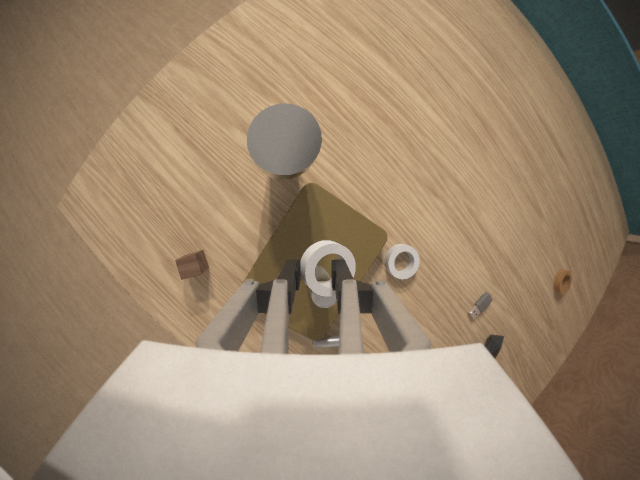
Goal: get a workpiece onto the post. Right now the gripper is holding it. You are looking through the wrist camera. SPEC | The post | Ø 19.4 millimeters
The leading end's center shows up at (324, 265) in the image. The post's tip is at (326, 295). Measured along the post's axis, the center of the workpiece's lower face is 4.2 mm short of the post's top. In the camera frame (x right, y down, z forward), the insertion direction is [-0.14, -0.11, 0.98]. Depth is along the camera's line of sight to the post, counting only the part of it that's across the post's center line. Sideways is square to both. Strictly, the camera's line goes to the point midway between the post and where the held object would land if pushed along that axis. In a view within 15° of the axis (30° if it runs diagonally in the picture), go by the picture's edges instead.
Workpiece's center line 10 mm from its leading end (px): (330, 270)
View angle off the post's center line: 20.0°
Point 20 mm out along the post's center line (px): (331, 305)
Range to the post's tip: 19.1 cm
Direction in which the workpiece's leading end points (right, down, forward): [-0.37, -0.18, 0.91]
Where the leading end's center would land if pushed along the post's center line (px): (323, 264)
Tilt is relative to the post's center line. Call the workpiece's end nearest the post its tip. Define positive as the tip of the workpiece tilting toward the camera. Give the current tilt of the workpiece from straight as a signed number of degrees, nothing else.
10.8
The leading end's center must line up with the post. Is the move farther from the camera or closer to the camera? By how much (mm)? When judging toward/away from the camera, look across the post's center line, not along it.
Farther, 19 mm
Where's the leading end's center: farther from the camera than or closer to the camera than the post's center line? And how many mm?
Closer, 19 mm
